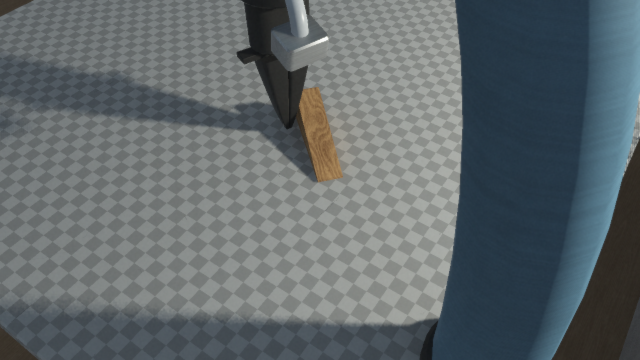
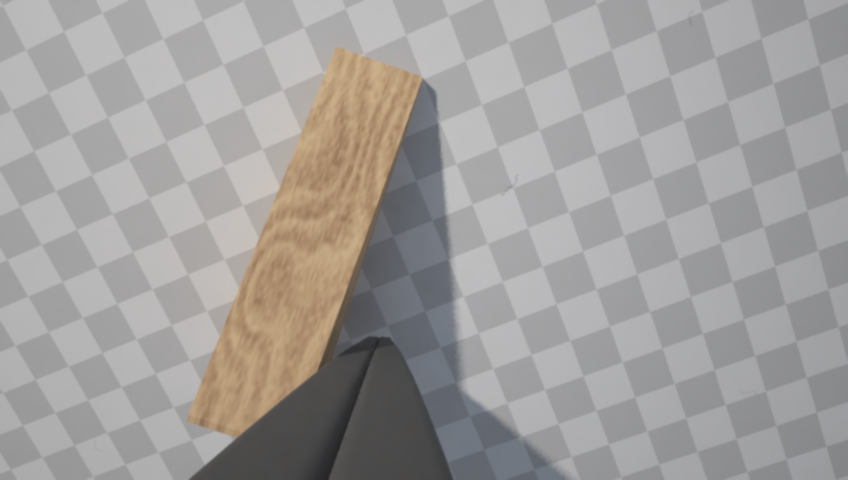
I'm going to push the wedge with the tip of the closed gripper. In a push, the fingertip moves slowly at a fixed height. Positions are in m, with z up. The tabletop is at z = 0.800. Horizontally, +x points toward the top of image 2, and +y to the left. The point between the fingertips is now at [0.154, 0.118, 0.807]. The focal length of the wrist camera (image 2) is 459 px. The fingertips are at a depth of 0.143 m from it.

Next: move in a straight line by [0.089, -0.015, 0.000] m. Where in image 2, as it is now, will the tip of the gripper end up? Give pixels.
[426, 40]

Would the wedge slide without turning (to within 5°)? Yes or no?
Yes

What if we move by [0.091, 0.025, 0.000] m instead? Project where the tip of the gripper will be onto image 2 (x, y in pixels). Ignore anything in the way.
[285, 33]

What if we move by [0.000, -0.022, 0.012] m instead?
[452, 362]

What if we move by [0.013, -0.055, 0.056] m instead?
[642, 402]

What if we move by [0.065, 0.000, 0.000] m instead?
[375, 130]
